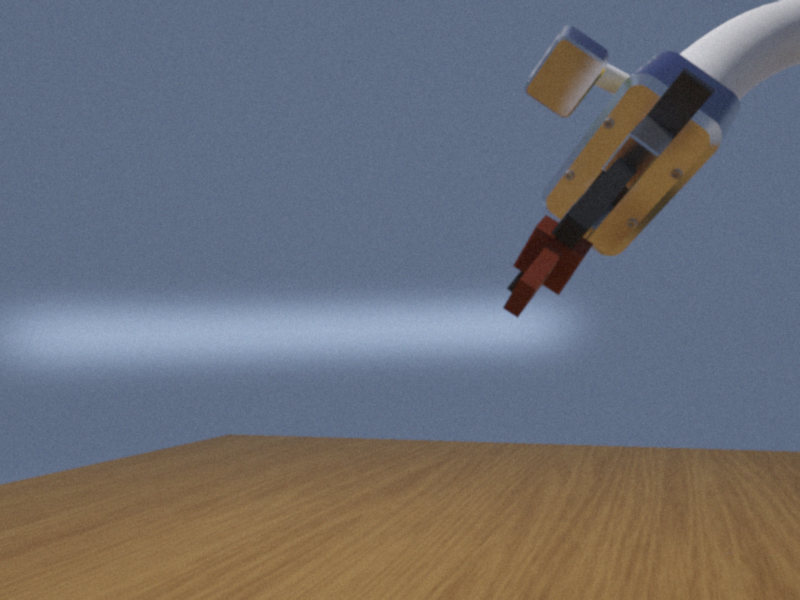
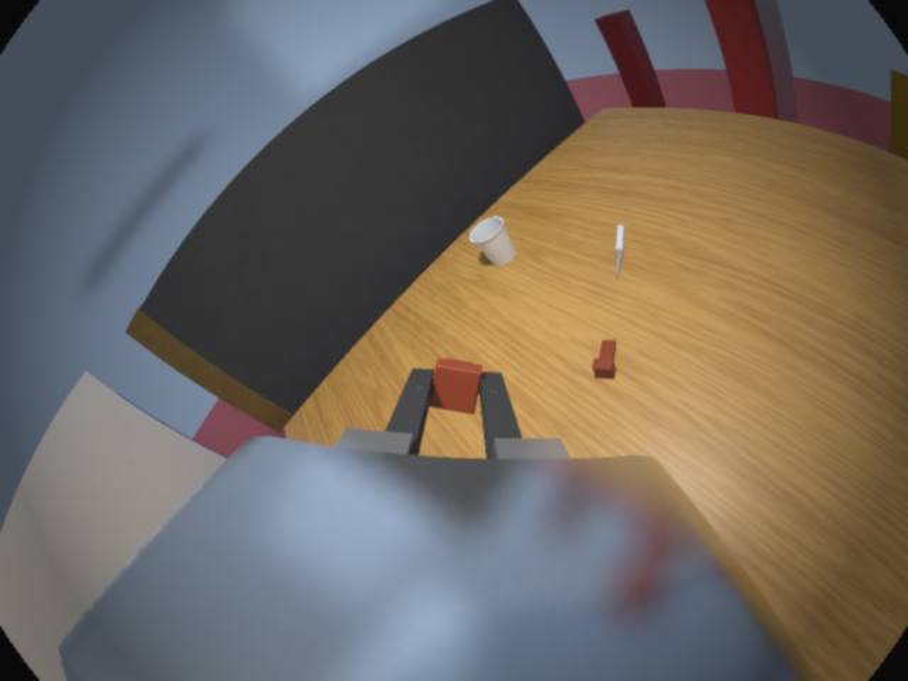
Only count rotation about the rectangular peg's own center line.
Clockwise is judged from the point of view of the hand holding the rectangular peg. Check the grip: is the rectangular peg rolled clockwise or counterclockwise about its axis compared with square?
clockwise
